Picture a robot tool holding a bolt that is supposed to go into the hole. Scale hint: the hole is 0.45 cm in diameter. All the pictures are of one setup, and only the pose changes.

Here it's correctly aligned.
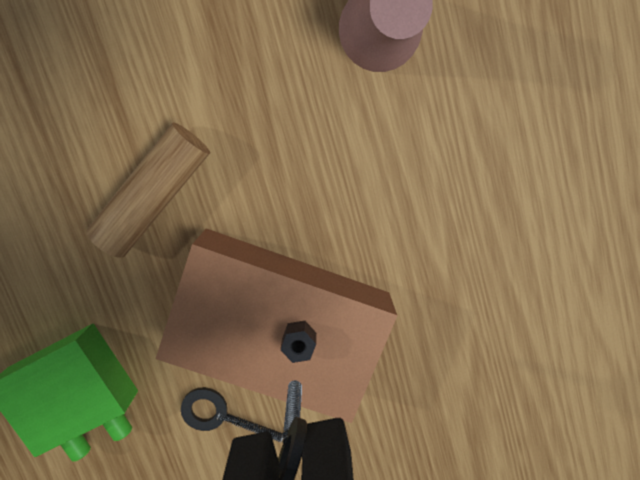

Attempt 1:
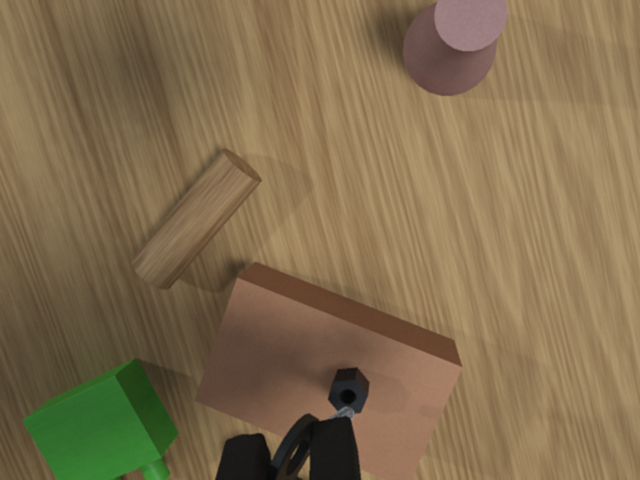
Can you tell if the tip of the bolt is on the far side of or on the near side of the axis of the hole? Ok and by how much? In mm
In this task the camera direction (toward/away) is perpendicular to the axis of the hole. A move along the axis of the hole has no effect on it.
Far side, 1 mm
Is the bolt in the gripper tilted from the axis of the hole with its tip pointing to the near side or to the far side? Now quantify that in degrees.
Far side, 7°
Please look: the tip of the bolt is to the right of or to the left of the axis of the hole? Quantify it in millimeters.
Right, 1 mm
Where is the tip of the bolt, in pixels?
(348, 413)
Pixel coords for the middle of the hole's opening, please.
(347, 397)
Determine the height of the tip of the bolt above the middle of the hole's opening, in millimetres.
7 mm

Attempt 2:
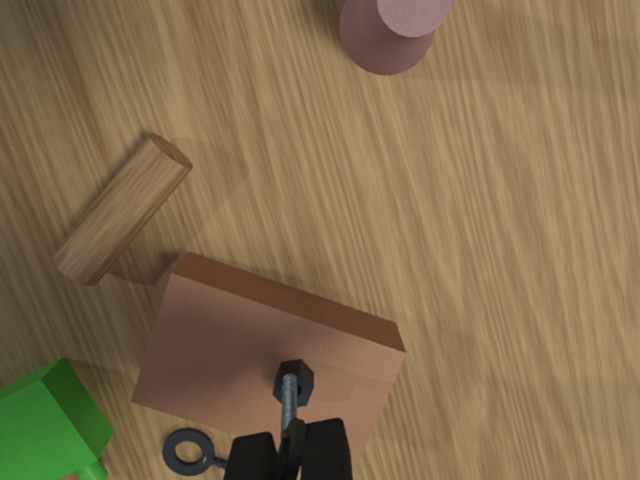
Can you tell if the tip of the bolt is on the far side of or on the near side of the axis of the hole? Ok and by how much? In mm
Near side, 4 mm
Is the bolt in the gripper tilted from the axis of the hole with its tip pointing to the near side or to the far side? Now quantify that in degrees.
Near side, 4°
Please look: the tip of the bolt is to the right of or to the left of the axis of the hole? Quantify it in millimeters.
Left, 1 mm
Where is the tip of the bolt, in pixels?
(290, 379)
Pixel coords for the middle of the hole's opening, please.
(293, 391)
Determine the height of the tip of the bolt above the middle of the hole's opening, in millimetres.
1 mm

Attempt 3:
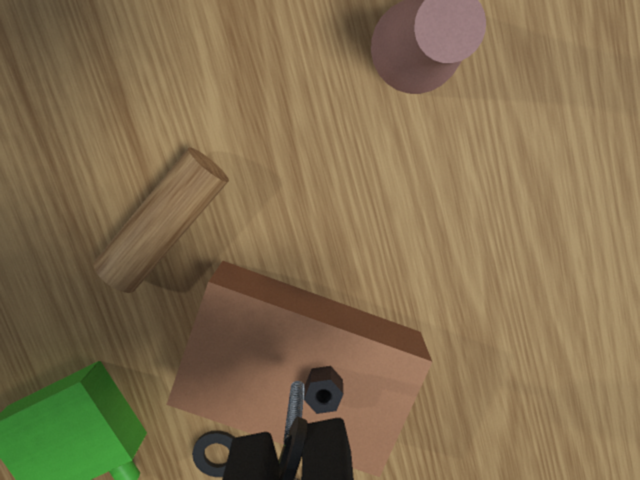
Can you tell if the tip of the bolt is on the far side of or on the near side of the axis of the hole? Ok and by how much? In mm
Near side, 6 mm
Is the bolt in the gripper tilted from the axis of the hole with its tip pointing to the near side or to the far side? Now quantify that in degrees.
0°
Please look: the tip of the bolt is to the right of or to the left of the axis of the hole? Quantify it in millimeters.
Left, 8 mm
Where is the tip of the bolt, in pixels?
(297, 386)
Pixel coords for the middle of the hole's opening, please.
(323, 397)
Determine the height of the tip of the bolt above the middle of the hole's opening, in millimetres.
6 mm

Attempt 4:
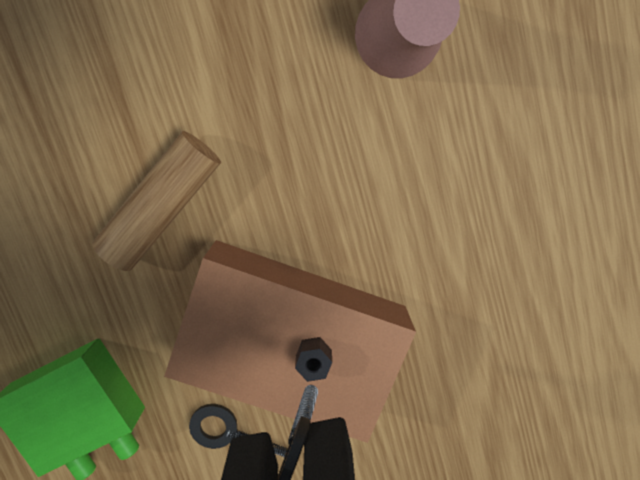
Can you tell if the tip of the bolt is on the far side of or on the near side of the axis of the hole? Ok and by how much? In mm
Near side, 1 mm
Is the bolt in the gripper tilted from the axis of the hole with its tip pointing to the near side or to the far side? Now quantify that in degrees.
Far side, 3°
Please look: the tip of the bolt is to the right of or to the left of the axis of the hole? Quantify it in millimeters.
0 mm
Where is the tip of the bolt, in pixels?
(311, 390)
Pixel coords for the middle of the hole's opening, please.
(313, 365)
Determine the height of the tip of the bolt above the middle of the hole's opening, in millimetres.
18 mm

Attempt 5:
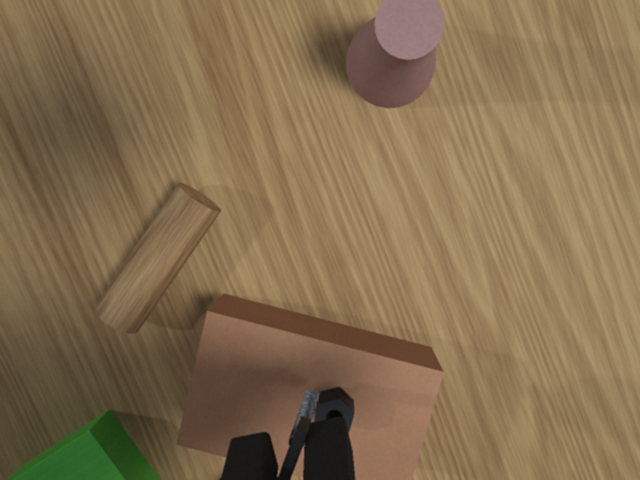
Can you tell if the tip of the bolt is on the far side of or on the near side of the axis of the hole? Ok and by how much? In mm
Near side, 7 mm
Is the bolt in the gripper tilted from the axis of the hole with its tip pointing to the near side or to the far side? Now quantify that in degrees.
Near side, 2°
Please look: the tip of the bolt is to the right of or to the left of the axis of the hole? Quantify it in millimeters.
Left, 7 mm
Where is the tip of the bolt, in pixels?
(311, 395)
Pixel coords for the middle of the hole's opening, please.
(334, 418)
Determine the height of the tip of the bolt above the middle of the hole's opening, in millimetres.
1 mm

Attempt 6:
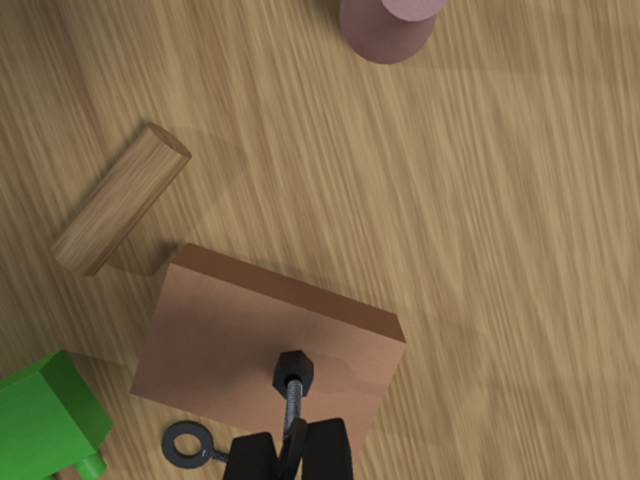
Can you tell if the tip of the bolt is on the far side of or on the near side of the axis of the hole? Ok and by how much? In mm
Far side, 1 mm
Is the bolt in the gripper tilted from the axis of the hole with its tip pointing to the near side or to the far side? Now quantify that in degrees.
0°
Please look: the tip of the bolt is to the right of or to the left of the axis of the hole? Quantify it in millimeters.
Right, 1 mm
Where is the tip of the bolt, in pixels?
(295, 386)
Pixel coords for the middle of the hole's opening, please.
(292, 381)
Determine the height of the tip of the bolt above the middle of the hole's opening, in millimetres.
0 mm

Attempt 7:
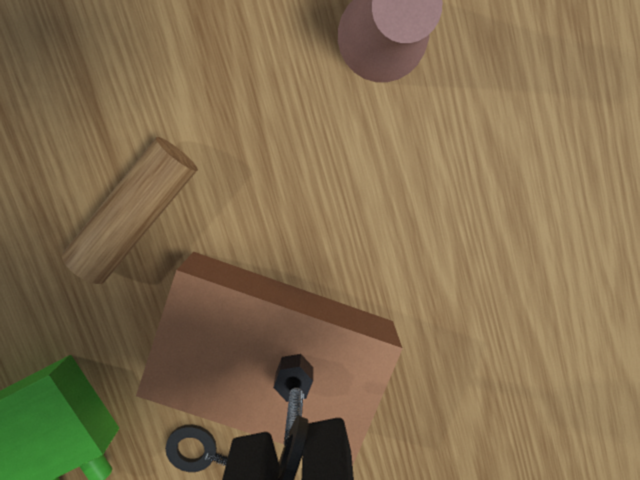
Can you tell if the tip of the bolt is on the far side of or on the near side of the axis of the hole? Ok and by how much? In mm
0 mm
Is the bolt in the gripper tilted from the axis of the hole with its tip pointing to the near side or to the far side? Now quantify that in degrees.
Far side, 3°
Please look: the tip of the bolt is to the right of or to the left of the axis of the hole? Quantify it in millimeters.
Right, 1 mm
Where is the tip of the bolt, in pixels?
(296, 394)
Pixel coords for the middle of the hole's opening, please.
(293, 384)
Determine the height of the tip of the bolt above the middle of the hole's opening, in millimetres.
7 mm
